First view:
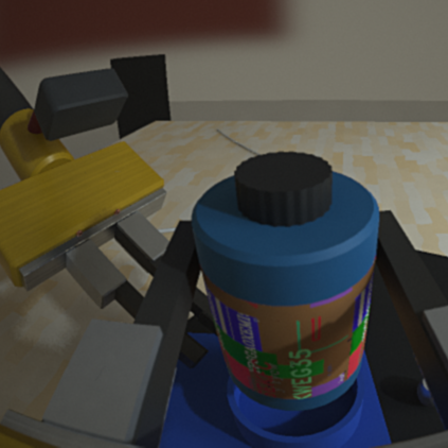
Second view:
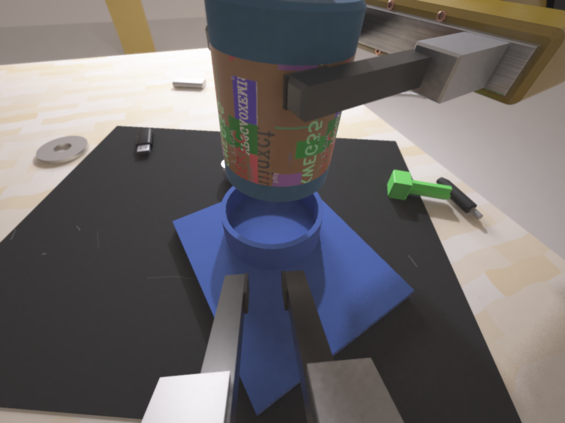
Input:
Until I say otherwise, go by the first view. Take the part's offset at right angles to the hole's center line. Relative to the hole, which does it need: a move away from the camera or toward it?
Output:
away
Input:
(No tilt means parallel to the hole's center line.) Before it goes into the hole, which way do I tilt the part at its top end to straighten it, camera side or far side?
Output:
Far side
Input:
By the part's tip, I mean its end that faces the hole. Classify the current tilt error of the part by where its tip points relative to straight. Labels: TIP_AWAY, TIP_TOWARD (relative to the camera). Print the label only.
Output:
TIP_AWAY
